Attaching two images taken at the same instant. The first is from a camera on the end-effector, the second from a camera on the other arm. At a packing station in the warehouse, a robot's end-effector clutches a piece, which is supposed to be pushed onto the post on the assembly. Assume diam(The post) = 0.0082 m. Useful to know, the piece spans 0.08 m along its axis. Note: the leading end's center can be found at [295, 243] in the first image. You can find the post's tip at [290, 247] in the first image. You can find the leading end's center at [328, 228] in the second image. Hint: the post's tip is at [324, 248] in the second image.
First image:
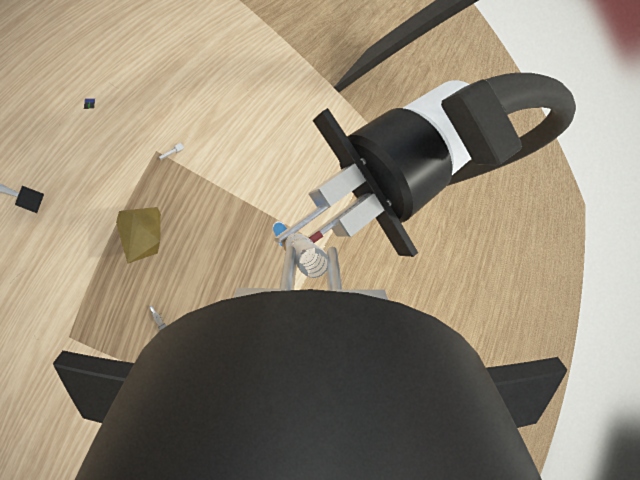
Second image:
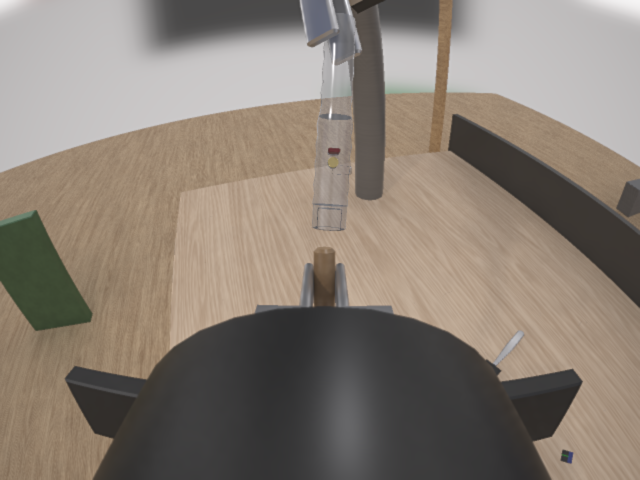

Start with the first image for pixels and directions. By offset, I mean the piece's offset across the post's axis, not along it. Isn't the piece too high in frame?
Yes

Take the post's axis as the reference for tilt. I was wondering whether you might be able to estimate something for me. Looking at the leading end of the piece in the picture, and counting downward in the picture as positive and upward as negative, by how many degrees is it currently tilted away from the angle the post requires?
+3°

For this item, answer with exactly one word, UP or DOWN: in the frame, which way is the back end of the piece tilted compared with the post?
UP

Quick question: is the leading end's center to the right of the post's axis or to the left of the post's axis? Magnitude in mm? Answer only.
right, 2 mm

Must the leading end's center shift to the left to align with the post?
yes

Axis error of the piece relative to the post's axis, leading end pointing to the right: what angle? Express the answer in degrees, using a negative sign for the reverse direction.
1
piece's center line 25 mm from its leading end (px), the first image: [299, 247]
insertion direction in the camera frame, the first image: [-0.18, -0.13, 0.98]
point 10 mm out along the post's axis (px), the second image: [324, 221]
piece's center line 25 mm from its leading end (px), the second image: [332, 159]
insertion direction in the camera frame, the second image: [0.00, 0.99, 0.15]
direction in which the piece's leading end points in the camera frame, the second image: [-0.06, 0.99, 0.16]
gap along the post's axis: 8 mm
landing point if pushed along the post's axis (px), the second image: [328, 249]
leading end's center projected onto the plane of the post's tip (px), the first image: [294, 241]
